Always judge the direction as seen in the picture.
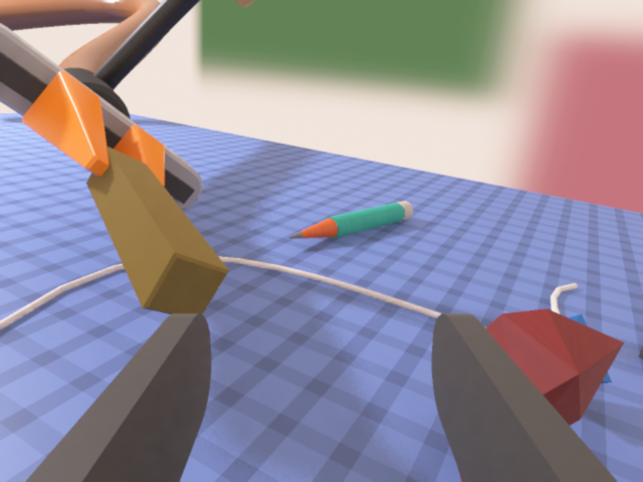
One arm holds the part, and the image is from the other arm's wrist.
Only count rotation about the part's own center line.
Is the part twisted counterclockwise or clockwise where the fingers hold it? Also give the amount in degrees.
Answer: 10° counterclockwise
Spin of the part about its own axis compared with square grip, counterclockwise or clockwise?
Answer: counterclockwise
